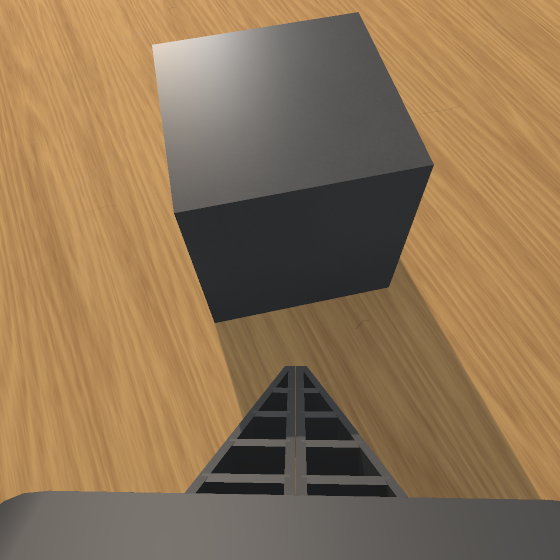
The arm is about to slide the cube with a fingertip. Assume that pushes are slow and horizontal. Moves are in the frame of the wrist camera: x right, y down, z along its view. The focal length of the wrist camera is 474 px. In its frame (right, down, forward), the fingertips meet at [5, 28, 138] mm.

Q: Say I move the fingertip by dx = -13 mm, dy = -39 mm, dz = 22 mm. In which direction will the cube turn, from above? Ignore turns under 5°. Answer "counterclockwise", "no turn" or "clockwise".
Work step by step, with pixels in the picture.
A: The push goes from [295, 376] to [255, 248].
In the picture, it goes mostly up.
The center of mass is at [281, 177]. Projected to the push's height, it's at [283, 212].
The push's line passes left of the center of mass.
Pushing up, left of the center of mass, turns it clockwise.
Answer: clockwise

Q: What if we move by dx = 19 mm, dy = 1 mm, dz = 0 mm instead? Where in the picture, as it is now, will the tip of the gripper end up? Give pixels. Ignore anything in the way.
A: [362, 380]

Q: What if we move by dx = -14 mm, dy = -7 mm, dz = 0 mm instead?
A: [249, 353]
